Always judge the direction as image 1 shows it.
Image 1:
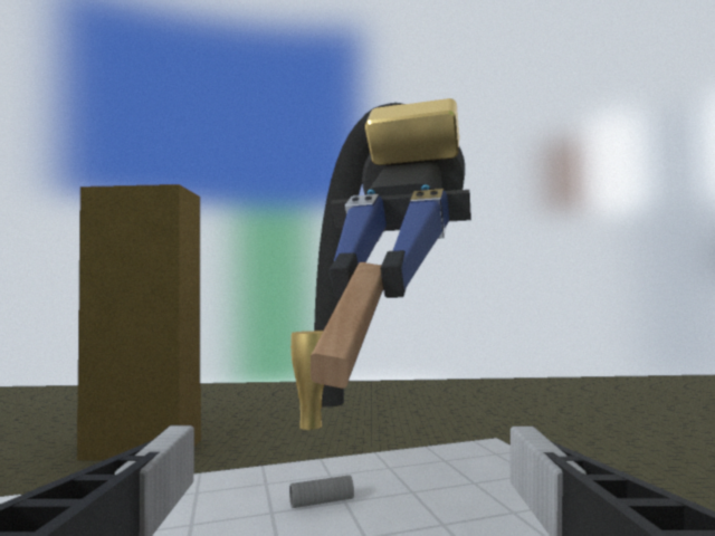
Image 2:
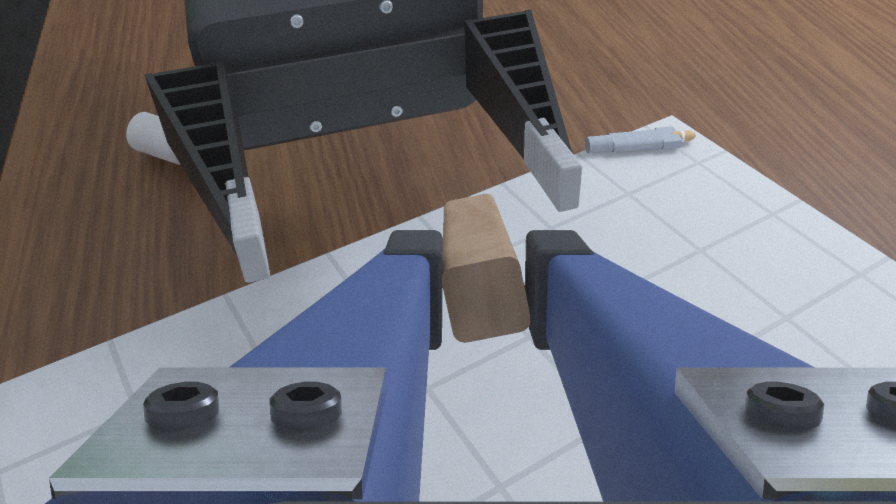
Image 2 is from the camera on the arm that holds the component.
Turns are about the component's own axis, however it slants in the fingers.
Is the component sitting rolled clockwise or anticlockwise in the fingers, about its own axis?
Clockwise
